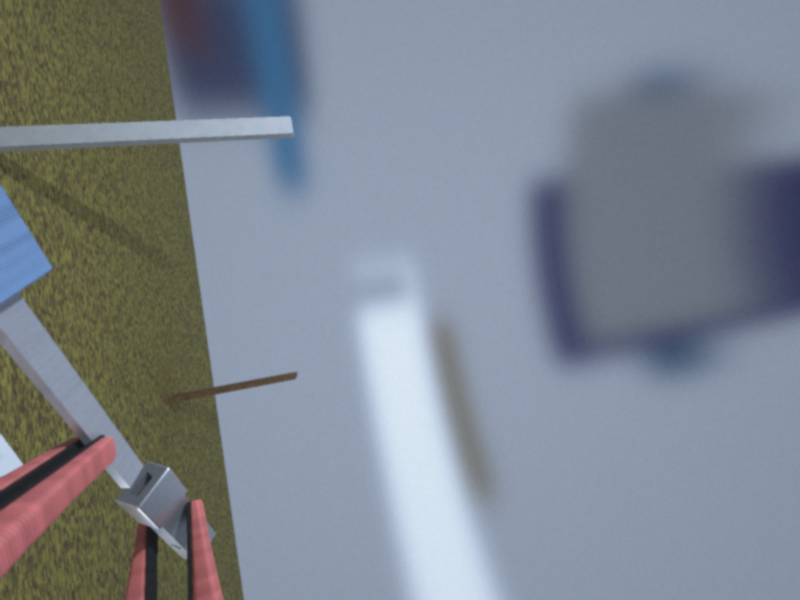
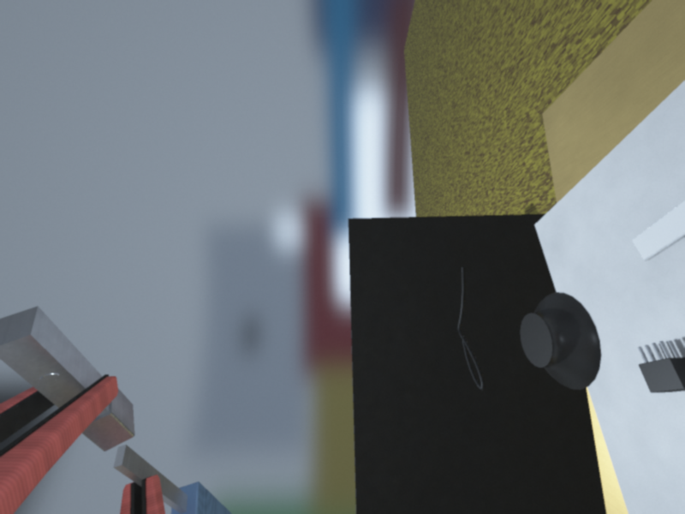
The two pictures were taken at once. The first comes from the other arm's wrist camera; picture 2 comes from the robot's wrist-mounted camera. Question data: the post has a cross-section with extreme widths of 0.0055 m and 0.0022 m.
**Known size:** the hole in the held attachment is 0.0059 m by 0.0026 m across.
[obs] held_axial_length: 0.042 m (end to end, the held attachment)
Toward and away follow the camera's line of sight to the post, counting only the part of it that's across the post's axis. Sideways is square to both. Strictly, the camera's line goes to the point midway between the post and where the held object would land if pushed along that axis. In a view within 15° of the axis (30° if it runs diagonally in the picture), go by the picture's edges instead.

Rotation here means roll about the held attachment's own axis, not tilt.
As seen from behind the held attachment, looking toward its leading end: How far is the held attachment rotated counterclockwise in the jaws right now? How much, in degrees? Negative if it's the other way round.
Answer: 31

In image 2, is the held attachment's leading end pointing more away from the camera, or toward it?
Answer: away
